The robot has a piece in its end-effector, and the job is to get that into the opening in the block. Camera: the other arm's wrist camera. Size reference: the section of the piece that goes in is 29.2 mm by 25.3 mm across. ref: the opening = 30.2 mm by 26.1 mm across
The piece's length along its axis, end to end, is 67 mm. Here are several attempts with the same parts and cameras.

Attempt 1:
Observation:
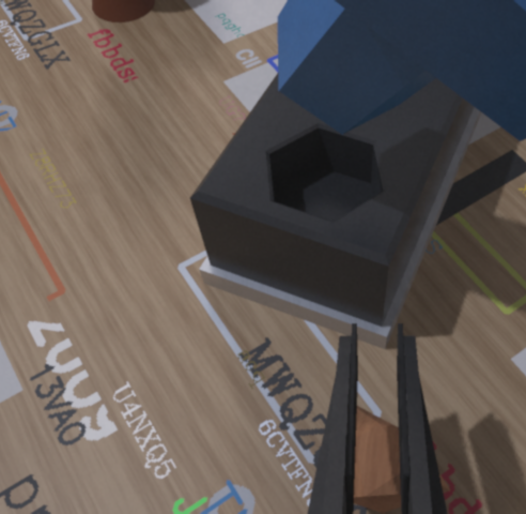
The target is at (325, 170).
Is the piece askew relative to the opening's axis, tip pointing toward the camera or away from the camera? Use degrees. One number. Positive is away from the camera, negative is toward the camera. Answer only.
27

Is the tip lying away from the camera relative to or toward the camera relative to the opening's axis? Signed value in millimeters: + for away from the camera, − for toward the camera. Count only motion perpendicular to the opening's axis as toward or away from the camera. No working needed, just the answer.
-1.2
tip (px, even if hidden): (337, 65)

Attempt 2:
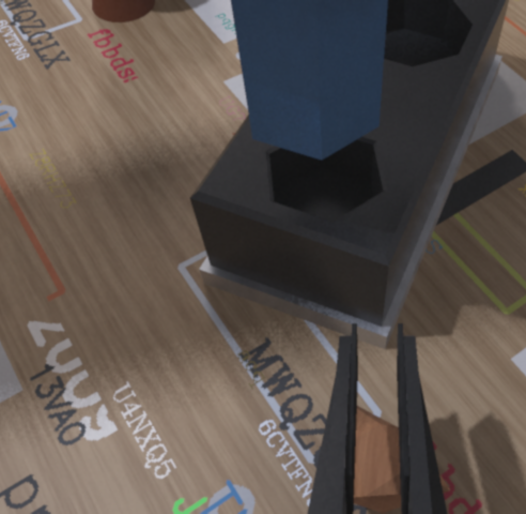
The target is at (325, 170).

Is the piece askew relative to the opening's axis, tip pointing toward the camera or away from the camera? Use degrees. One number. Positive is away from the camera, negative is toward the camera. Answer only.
0

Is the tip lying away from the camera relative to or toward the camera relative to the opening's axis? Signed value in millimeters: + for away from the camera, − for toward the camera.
-5.4
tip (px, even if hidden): (312, 111)

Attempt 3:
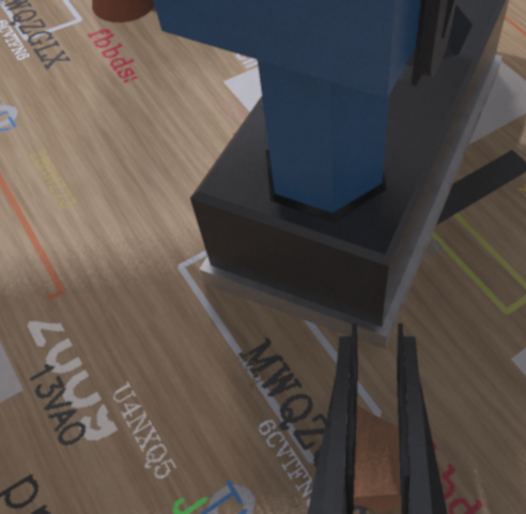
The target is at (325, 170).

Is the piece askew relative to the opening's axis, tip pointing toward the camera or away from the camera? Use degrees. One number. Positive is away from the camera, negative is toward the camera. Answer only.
0

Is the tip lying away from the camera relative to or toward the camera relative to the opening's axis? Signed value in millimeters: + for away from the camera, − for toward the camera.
0.0
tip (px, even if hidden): (325, 168)

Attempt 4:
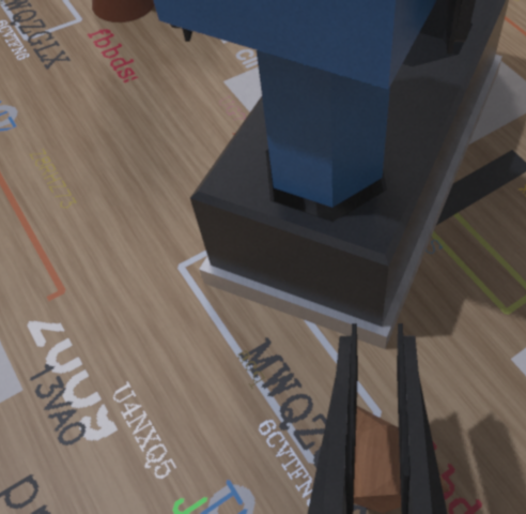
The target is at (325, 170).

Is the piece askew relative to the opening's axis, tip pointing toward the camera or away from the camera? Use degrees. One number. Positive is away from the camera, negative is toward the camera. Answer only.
0

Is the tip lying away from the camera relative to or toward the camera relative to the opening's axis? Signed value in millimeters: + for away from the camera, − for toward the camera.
0.0
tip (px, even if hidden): (324, 162)

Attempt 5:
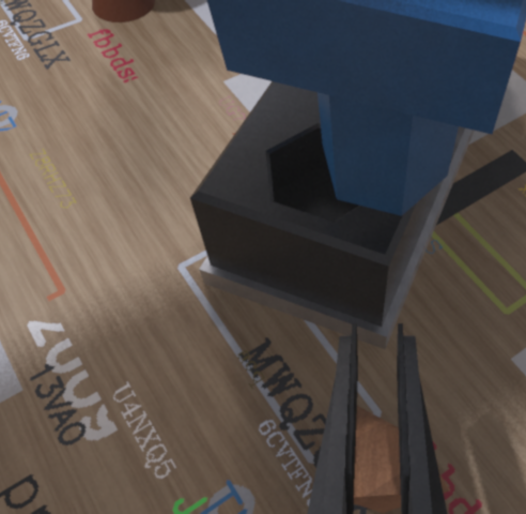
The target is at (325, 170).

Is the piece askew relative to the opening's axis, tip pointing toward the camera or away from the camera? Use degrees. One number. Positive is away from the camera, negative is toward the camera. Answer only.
9

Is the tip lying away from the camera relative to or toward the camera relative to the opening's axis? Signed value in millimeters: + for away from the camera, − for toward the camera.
-5.7
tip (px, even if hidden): (384, 163)

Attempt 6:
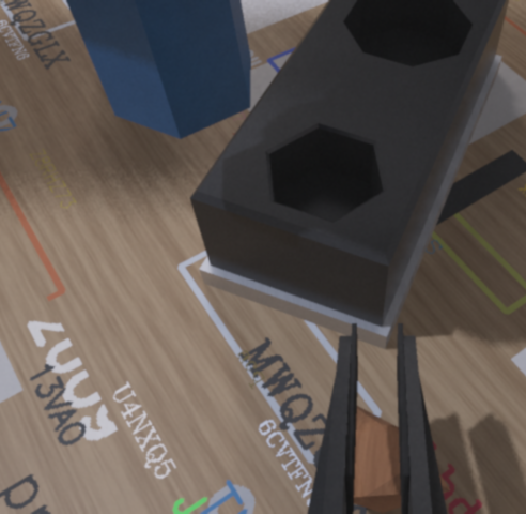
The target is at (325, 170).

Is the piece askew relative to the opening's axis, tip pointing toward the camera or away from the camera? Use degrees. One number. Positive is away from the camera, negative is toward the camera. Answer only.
-1

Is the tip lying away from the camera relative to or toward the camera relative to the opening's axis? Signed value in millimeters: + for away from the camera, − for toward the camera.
-1.2
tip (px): (187, 90)

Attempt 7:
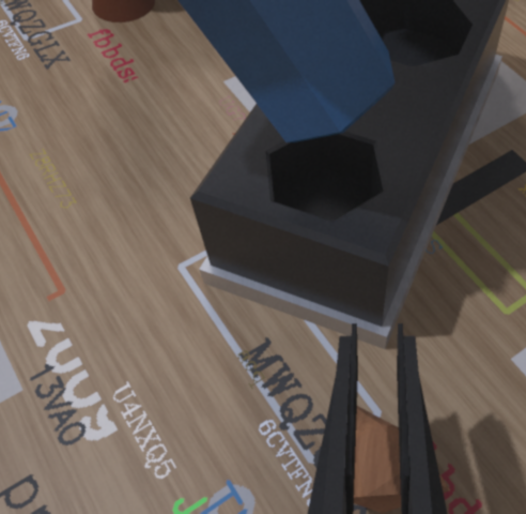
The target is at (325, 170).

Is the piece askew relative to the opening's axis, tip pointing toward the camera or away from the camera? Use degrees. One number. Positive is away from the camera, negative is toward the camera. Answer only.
-15

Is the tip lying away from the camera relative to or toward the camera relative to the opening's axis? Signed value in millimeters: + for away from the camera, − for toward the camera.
-2.9
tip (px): (341, 100)

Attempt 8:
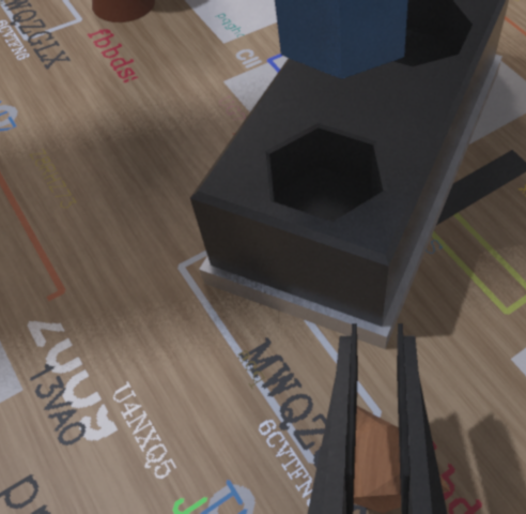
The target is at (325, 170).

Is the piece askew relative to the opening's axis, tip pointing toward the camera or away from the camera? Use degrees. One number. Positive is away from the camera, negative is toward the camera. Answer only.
-3

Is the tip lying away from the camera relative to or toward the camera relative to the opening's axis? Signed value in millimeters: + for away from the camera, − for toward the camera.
10.2
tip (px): (343, 39)
